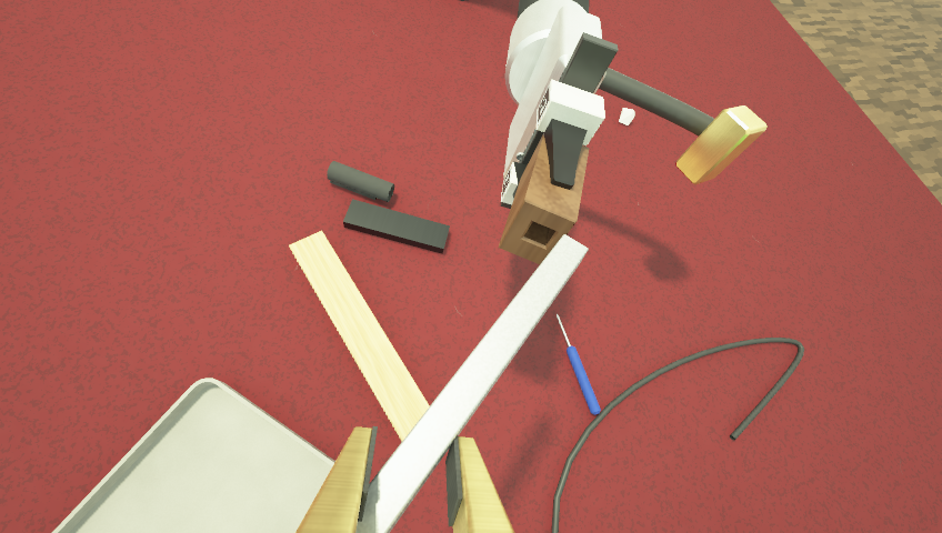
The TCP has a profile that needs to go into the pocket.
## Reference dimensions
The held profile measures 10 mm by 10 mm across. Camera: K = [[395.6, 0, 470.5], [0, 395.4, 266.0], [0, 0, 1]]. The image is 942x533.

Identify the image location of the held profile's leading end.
x=571, y=249
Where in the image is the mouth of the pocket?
x=539, y=235
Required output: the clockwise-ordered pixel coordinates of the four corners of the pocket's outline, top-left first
x=532, y=223, x=555, y=232, x=545, y=247, x=523, y=238
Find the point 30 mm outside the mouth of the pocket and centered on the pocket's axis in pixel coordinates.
x=526, y=288
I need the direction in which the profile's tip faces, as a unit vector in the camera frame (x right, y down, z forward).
[0.59, -0.65, 0.48]
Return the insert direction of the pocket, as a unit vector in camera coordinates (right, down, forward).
[0.28, -0.75, 0.60]
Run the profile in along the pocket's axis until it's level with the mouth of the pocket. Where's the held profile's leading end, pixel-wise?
x=579, y=205
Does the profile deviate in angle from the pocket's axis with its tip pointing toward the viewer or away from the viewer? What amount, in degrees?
2 degrees toward
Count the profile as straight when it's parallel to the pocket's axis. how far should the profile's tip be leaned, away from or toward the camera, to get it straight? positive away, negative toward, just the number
+2°
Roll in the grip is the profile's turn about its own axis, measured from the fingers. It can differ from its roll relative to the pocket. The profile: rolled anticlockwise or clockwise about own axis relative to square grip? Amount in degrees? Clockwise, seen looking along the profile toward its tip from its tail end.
11 degrees anticlockwise
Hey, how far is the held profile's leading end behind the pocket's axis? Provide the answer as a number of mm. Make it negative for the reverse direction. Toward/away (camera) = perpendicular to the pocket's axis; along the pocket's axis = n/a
-21
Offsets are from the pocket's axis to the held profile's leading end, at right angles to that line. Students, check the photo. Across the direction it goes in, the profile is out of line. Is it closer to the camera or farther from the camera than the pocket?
Closer
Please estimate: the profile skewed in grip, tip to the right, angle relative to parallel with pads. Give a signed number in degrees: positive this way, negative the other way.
33
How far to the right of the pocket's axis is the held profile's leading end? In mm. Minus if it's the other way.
14
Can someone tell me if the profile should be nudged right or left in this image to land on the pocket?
It should be nudged left.
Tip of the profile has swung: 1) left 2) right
2
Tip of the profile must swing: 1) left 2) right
1
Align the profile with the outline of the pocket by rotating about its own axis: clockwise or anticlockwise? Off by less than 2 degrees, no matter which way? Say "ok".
clockwise
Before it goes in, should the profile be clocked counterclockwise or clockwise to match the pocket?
clockwise
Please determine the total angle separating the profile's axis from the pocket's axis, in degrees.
20
